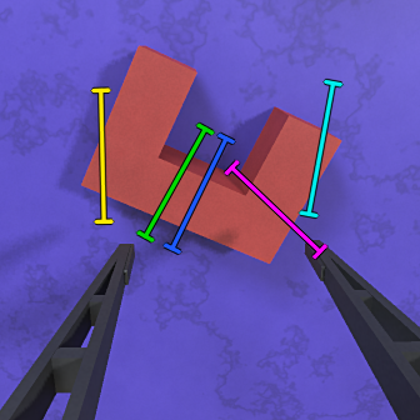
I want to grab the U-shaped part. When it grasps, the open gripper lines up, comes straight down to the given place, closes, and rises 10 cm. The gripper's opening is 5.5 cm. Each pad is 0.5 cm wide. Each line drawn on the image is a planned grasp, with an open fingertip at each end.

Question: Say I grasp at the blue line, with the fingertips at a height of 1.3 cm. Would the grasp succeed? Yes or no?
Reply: Yes
